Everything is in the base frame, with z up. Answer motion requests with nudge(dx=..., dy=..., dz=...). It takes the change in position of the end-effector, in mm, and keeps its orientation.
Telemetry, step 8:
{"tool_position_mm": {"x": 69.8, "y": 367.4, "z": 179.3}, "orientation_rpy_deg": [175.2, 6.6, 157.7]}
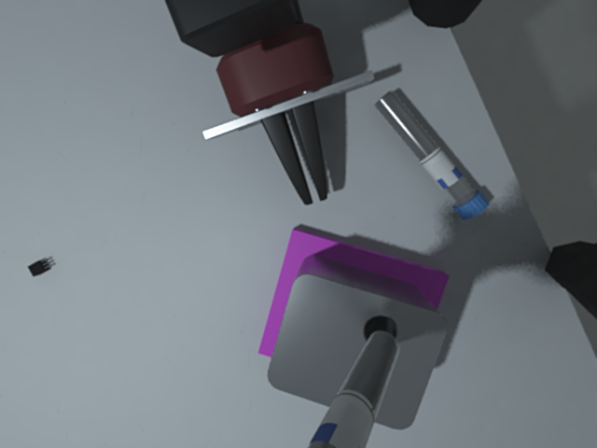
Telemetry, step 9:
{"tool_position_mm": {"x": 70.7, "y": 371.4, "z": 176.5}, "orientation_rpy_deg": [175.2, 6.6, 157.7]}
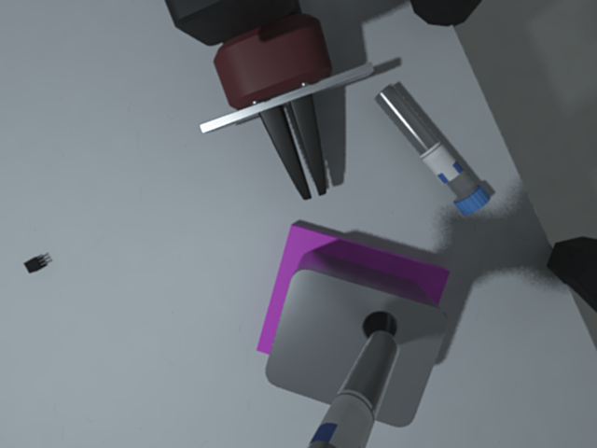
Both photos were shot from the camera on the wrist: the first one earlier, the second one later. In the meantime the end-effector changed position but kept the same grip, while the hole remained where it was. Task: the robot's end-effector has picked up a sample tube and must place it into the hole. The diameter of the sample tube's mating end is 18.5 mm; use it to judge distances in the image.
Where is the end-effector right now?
{"x": 70.7, "y": 371.4, "z": 176.5}
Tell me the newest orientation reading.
[175.2, 6.6, 157.7]
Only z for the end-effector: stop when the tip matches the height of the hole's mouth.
nudge(dx=0.0, dy=0.0, dz=-13.5)
